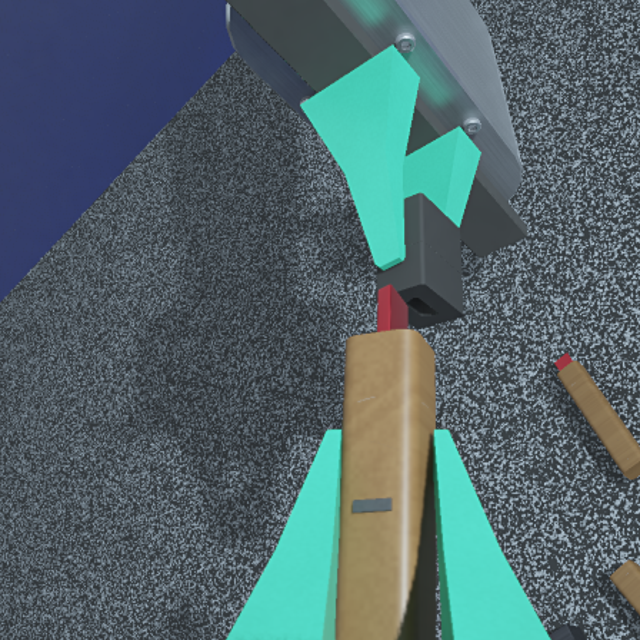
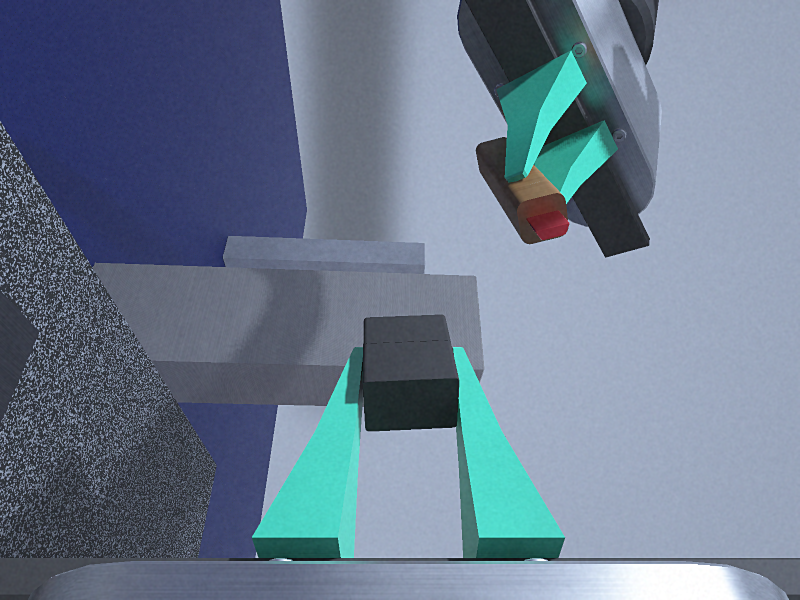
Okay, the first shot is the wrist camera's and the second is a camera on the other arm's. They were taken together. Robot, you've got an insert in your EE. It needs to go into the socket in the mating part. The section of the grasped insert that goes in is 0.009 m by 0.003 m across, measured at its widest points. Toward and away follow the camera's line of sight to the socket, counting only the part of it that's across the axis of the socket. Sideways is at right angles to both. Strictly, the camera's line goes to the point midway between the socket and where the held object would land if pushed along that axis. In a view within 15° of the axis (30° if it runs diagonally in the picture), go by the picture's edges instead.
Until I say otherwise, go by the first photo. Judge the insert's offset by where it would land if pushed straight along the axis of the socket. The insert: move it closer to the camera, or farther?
Farther

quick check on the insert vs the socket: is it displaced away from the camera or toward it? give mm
toward the camera, 42.7 mm

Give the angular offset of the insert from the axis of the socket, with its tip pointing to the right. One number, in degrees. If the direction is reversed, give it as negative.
1

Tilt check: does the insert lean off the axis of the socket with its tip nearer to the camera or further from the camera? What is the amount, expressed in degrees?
1° nearer

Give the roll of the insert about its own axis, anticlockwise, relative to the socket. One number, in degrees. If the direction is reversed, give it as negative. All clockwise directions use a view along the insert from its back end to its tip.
-13

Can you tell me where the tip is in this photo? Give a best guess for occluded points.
(391, 296)

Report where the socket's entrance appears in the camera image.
(420, 307)

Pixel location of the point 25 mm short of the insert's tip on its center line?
(389, 434)

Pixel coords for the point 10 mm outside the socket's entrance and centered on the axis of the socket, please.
(421, 347)

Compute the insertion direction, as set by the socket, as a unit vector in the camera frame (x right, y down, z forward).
[0.00, -0.92, 0.39]

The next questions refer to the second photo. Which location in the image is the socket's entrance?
(405, 339)

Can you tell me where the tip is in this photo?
(553, 232)

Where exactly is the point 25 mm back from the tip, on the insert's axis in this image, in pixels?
(529, 201)

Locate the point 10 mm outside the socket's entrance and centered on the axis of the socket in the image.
(402, 317)

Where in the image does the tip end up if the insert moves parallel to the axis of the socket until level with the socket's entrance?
(578, 267)

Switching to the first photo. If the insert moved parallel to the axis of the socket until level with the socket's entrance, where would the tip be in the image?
(391, 199)

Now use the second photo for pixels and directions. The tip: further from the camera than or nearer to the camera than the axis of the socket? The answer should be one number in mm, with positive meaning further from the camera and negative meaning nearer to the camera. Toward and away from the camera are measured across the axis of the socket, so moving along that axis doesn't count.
-2.6
